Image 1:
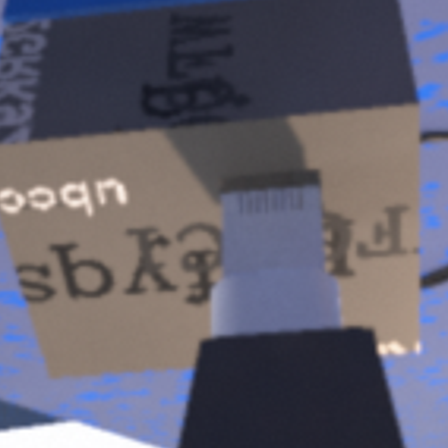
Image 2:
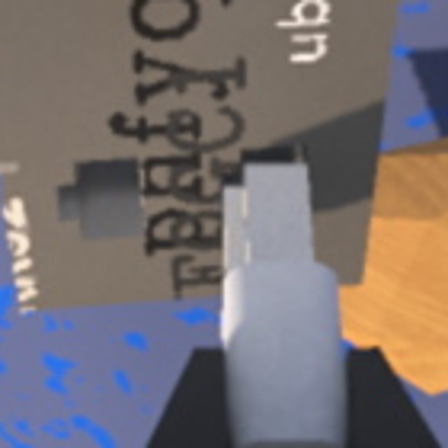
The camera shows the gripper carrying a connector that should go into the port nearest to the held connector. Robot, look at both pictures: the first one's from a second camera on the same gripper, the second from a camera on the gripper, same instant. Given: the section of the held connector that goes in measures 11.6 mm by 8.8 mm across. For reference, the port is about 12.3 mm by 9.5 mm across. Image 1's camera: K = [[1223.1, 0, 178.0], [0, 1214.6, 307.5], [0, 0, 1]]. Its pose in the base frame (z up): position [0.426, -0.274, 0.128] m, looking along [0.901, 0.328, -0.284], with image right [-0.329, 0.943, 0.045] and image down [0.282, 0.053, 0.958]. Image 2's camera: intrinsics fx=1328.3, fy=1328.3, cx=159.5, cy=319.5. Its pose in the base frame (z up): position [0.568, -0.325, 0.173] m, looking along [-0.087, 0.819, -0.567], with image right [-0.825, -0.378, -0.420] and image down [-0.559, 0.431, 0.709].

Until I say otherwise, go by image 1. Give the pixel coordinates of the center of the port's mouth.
[271, 196]
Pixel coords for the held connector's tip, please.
[272, 207]
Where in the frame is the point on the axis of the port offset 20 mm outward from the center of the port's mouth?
[276, 311]
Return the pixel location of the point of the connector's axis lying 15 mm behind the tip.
[276, 301]
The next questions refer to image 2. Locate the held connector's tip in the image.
[273, 201]
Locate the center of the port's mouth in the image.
[272, 187]
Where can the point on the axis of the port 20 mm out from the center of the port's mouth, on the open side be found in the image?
[296, 325]
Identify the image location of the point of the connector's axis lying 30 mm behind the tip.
[284, 422]
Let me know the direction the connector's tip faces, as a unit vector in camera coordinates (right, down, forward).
[0.02, -0.77, 0.64]
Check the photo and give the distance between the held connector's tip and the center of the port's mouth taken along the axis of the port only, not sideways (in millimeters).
2.1 mm
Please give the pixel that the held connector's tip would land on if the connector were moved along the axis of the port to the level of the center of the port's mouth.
[271, 188]
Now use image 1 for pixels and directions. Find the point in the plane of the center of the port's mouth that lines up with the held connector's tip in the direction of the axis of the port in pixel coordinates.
[271, 197]
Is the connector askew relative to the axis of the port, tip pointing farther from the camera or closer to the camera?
Closer
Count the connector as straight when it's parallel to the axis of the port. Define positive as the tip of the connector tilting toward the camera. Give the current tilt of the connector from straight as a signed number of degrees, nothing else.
5
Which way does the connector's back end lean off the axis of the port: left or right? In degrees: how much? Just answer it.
0°
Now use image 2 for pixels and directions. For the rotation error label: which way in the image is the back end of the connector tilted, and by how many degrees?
Left, 5°
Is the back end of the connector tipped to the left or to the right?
left
